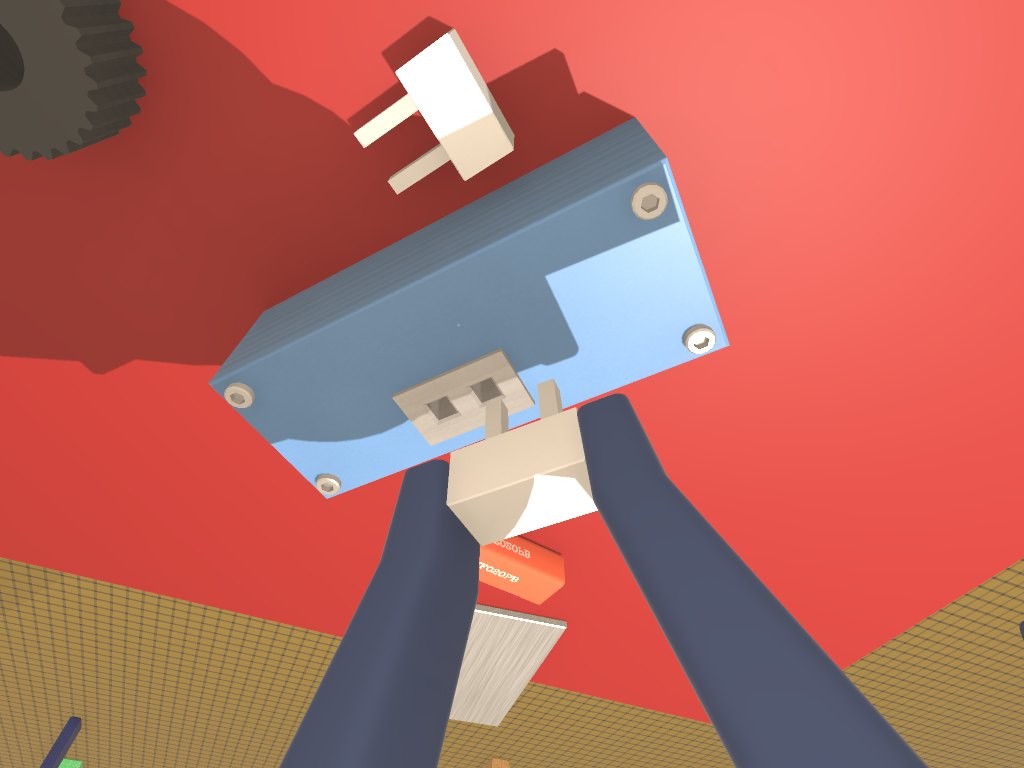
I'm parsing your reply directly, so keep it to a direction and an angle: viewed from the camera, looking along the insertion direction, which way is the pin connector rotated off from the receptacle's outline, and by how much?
clockwise 2°
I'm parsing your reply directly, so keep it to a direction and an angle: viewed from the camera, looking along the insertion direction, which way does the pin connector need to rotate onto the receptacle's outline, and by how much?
counterclockwise 2°
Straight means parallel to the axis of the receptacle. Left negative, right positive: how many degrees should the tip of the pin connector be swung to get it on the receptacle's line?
3°
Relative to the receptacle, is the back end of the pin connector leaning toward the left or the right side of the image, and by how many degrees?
Toward the right side, 3 degrees
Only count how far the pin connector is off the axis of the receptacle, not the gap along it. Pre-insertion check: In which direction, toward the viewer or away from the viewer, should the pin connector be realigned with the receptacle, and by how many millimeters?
Away from the viewer, 10 mm
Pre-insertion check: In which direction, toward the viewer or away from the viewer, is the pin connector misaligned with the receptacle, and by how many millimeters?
Toward the viewer, 10 mm
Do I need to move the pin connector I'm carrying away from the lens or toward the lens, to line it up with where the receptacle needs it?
I need to move it away from the lens.
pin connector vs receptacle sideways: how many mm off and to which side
13 mm, right
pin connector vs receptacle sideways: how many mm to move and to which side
13 mm, left
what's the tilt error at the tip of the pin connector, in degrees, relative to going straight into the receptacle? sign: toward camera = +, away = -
+2°
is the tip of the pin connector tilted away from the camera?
no
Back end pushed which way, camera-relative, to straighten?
Toward the camera.
